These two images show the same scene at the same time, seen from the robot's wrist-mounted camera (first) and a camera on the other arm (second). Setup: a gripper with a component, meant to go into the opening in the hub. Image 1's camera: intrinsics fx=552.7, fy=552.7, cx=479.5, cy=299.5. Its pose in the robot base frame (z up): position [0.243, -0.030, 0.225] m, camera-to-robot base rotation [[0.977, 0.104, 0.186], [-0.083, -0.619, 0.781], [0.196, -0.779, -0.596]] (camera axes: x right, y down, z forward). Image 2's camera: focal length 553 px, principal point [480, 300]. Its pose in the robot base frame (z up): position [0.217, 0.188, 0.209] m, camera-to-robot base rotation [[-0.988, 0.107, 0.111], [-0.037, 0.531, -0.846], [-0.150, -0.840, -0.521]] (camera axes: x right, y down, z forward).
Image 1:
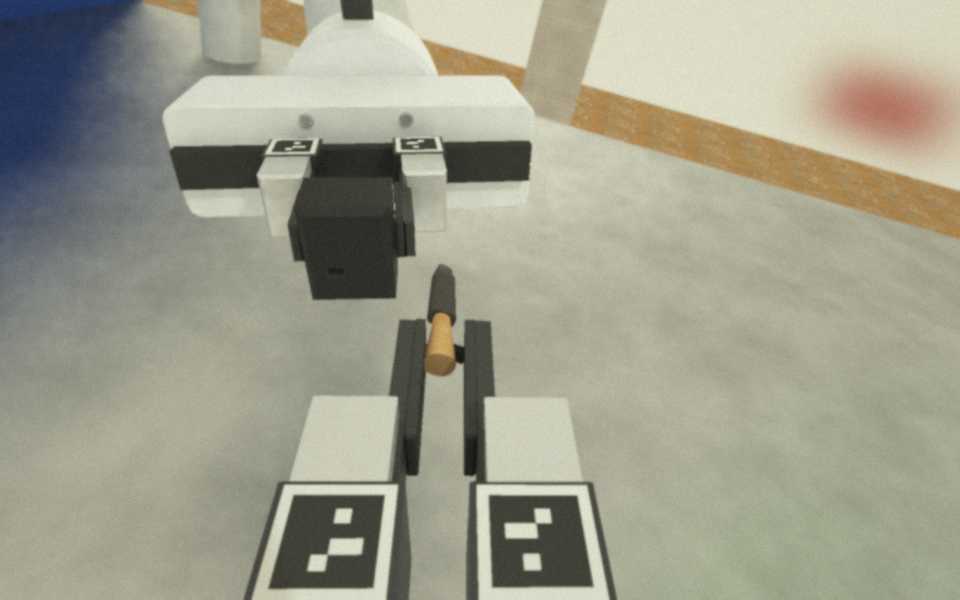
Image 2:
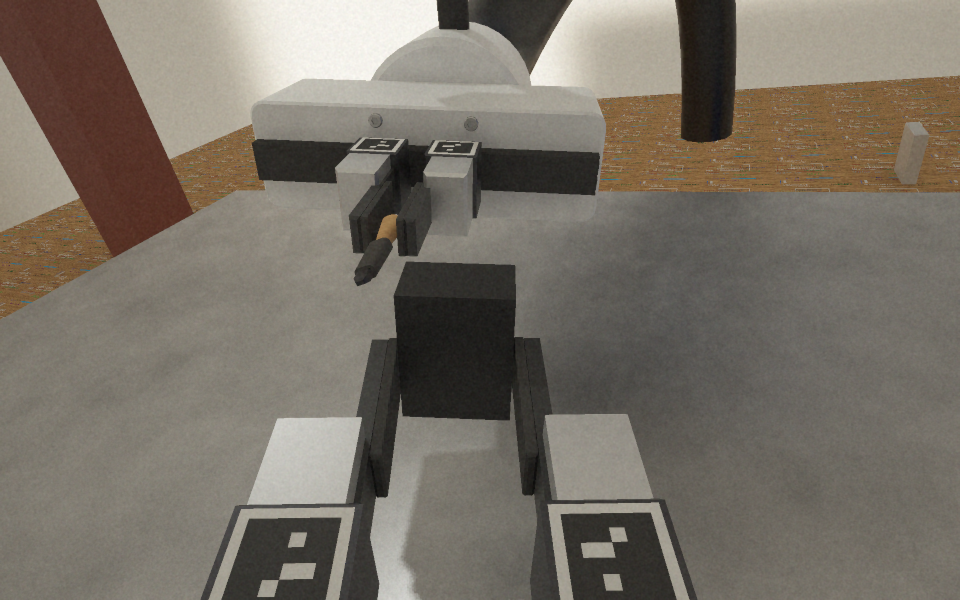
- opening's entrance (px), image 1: [334, 272]
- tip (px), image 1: [444, 266]
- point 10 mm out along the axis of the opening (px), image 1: [329, 298]
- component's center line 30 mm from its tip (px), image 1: [439, 353]
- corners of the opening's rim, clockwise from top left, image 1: [326, 269], [342, 268], [343, 276], [327, 276]
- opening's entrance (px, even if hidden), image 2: [477, 334]
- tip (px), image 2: [360, 283]
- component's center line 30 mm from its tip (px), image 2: [390, 229]
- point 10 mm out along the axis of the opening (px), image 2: [479, 311]
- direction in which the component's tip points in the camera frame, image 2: [-0.10, 0.52, -0.85]
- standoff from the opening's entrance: 8.1 mm
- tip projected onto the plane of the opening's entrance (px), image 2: [351, 300]
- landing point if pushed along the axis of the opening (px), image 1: [443, 247]
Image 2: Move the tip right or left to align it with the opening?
right
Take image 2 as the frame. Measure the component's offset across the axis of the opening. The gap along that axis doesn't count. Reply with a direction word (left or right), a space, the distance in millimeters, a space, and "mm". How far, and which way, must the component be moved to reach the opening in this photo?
right 28.7 mm
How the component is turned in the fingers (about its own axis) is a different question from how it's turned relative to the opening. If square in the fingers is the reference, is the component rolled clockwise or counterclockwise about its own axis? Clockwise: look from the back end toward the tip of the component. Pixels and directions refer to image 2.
clockwise
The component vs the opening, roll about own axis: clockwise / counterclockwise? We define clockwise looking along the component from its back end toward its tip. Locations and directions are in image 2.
clockwise
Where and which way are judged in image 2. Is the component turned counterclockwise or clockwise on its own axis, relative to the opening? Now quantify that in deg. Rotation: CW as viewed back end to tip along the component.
clockwise, 23 deg
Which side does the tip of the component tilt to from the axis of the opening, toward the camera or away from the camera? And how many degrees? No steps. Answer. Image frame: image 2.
away, 3 deg
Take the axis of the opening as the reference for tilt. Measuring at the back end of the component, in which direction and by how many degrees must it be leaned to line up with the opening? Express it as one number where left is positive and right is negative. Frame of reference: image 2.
+2°
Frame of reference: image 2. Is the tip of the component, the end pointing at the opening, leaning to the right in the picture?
No
